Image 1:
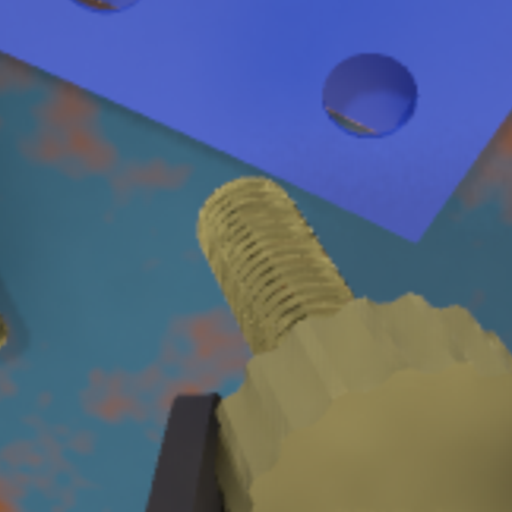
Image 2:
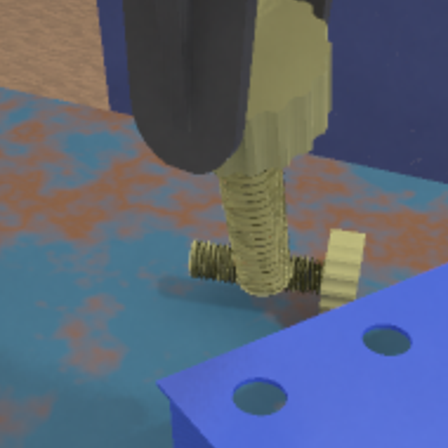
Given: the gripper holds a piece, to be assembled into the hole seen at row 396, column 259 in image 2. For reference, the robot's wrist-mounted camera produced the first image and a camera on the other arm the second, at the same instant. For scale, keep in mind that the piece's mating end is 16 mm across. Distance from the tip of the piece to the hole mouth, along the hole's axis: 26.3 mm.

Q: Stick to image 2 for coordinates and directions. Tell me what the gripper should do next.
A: Swing the piece's back end 6° right and 18° farther from the camera, pivoting on its tip. Shift the piece 22 mm closer to the camera. Then push it straight in.
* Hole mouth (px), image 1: [370, 96]
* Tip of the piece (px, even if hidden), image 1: [245, 220]
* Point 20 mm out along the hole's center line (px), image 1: [371, 149]
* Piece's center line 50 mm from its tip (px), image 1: [350, 408]
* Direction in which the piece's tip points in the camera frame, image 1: [-0.34, -0.58, 0.74]
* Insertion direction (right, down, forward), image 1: [-0.02, -0.64, 0.77]
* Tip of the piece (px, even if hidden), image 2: [263, 275]
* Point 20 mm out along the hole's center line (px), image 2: [262, 341]
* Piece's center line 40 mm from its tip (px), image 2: [249, 164]
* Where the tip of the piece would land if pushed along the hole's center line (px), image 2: [261, 348]
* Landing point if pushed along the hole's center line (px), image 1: [256, 144]
